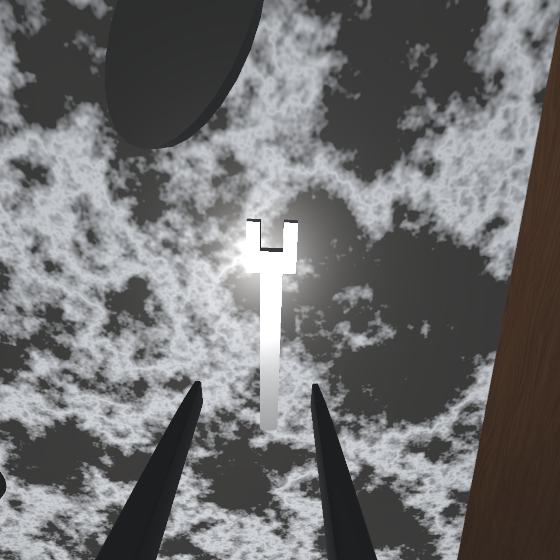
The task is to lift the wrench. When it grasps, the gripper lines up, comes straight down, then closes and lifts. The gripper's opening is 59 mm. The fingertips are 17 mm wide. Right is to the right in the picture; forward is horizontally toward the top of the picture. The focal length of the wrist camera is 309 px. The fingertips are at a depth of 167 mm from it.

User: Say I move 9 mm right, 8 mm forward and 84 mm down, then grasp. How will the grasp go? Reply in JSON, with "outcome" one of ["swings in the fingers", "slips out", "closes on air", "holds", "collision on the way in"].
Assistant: {"outcome": "holds"}
